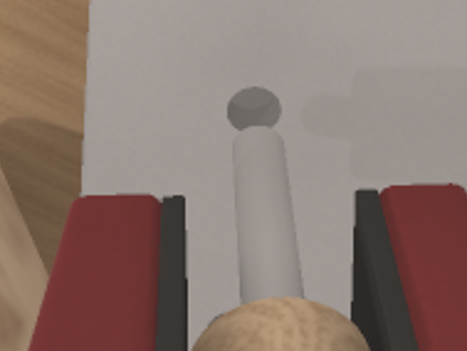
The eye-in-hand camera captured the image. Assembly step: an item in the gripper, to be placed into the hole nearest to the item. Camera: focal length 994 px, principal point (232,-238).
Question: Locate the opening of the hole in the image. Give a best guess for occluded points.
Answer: (254,110)
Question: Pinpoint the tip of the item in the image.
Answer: (257,143)
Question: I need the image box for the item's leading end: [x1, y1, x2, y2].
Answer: [238, 127, 276, 159]
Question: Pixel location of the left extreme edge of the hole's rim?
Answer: (226,113)
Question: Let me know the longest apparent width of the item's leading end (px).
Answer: 38 px
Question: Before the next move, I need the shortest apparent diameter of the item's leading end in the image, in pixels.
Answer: 32 px
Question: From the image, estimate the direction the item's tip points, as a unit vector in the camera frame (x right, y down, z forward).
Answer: [-0.04, -0.28, 0.96]
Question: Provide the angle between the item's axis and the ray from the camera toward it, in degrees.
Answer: 38°
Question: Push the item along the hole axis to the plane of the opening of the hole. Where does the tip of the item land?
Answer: (254,108)
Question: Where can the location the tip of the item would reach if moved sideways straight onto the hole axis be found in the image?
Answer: (257,145)
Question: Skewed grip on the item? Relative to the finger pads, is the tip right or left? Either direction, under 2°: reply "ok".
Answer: ok
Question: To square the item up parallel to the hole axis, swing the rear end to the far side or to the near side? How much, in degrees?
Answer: 0°
